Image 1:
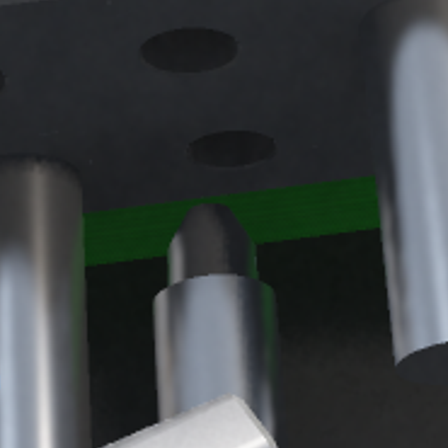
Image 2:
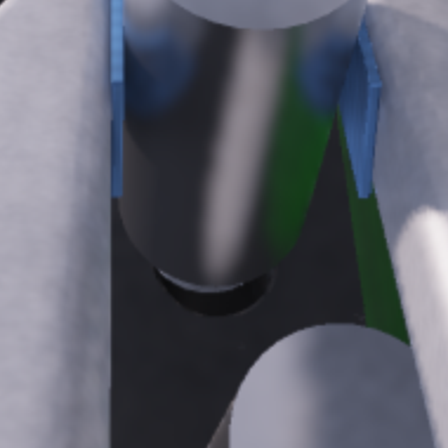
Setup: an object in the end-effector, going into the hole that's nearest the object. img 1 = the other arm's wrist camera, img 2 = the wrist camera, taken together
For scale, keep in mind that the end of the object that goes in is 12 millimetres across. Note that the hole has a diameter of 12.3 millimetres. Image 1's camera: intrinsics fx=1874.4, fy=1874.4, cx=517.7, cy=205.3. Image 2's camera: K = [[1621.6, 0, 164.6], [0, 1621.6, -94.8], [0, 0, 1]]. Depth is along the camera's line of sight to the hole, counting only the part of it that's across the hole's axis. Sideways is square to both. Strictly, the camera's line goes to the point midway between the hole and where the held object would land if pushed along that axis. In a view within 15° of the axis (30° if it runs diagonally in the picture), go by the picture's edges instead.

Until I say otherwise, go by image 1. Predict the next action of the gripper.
Tilt the object's rear end 5 deg farther from the camera, pivoting on its tip. Shift the object 0.38 cm right and 0.23 cm farther from the camera. Then push it straight in.
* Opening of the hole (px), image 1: [231, 151]
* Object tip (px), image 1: [209, 213]
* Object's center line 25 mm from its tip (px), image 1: [219, 380]
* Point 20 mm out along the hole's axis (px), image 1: [241, 281]
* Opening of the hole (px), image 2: [215, 255]
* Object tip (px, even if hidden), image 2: [204, 251]
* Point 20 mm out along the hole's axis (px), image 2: [246, 177]
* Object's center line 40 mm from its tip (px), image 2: [234, 55]
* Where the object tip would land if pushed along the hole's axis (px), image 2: [190, 288]
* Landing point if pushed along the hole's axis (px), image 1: [204, 145]
